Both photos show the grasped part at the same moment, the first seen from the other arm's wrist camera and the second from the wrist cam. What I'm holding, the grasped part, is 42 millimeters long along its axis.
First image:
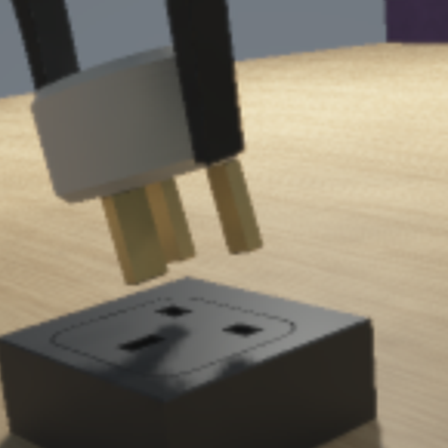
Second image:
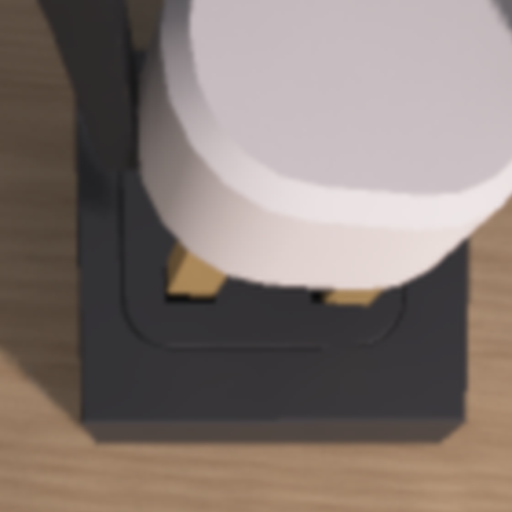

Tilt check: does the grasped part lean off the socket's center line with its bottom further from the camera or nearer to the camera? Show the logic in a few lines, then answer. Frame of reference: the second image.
Bottom at (268, 213)
30 mm back along its center line: (336, 107)
If it were straight, that would be at (276, 118)
The difference has a component of 19.6 px further from the camera
At about 9.56 px/mm, that's 19.6 / 9.56 = 2.1 mm
Its top leans asin(2.1 / 30) = 4° that way, so its bottom points nearer to the camera
Answer: nearer

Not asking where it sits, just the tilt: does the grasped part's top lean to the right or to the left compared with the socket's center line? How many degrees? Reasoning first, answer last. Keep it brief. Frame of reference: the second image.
Bottom at (268, 213)
30 mm back along its center line: (336, 107)
If it were straight, that would be at (276, 118)
The difference has a component of 58.2 px to the right
At about 9.01 px/mm, that's 58.2 / 9.01 = 6.5 mm
Its top leans asin(6.5 / 30) = 13° that way, so its bottom points to the left
Answer: right, 13 degrees

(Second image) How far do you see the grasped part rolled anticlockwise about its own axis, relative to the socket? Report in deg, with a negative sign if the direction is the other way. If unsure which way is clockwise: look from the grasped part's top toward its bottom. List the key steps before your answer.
Across its bottom, its midline runs from (166, 205) to (365, 221)
Matched to the socket, that would run from (166, 205) to (365, 221)
So it's rolled about 0°
Answer: 0

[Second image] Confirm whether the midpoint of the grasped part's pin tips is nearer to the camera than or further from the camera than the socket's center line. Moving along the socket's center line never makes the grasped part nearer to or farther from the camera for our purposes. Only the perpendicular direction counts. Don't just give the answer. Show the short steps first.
The second image: bottom at (268, 213), socket at (263, 218)
The first image: bottom at (177, 269), socket at (170, 332)
Let g be the gap along the axis, d the offset away from the second image's camera, and s the offset to the right in the second image
s ≈ 0.7 mm
In the second image it looks 0.6 mm out along the axis: 0.32 g + 0.95 d - 0.01 s = 0.6
In the first image it looks 12.5 mm out along the axis: 0.95 g - 0.16 d + 0.26 s = 12.5
Solving: g = 12.4 mm, d = -3.5 mm
Answer: nearer
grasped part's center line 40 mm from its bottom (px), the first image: (122, 77)
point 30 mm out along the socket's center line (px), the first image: (155, 187)
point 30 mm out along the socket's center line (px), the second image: (269, 131)
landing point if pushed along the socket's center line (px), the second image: (265, 243)
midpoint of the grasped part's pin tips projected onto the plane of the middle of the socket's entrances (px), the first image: (183, 327)
